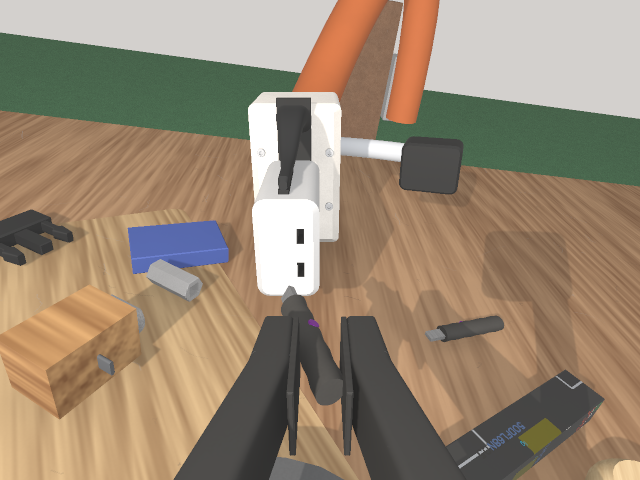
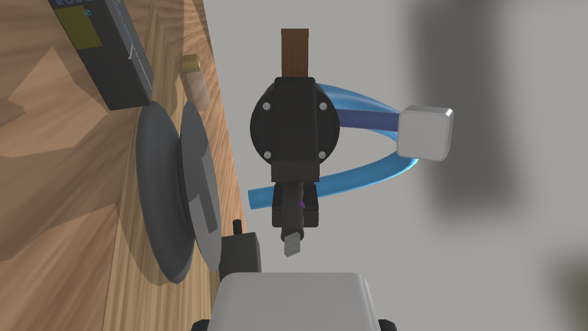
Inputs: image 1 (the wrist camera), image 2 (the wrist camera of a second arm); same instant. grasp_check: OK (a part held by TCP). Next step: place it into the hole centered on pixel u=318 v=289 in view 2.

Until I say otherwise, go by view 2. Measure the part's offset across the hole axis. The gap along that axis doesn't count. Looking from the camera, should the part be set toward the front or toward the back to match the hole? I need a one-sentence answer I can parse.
It should be set toward the front.
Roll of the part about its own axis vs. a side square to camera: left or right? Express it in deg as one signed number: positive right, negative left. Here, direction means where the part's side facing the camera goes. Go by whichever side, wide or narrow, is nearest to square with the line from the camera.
-32
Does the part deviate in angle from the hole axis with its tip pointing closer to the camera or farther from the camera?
farther
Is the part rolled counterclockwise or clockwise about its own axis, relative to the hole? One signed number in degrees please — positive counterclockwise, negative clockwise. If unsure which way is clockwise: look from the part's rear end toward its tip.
-31
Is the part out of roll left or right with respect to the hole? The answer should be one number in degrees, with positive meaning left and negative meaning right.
31
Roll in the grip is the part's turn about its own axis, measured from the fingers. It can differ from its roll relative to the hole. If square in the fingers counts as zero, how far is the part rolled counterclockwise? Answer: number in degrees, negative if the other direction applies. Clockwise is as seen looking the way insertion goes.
-31
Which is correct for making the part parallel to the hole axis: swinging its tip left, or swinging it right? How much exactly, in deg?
right, 1°
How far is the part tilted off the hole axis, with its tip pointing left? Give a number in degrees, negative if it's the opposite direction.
1
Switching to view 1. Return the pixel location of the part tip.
[287, 292]
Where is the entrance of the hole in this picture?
[300, 236]
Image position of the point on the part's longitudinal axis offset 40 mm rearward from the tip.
[321, 370]
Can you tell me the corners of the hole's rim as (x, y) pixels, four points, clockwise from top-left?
[297, 229], [303, 229], [303, 243], [297, 243]
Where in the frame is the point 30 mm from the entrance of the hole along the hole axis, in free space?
[296, 275]
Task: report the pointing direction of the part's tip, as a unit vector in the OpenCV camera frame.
[-0.29, -0.41, 0.86]
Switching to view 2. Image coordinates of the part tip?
[292, 253]
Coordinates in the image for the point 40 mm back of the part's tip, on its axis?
[293, 186]
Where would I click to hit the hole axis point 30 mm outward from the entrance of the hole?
[313, 242]
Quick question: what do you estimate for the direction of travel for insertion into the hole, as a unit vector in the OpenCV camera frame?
[0.00, 0.32, -0.95]
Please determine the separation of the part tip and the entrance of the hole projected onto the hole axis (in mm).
28.2 mm
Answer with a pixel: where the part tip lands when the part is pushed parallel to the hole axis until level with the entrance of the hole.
[291, 299]
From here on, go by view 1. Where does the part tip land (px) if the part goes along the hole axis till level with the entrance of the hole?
[292, 254]
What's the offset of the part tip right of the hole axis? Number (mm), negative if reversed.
-2.5
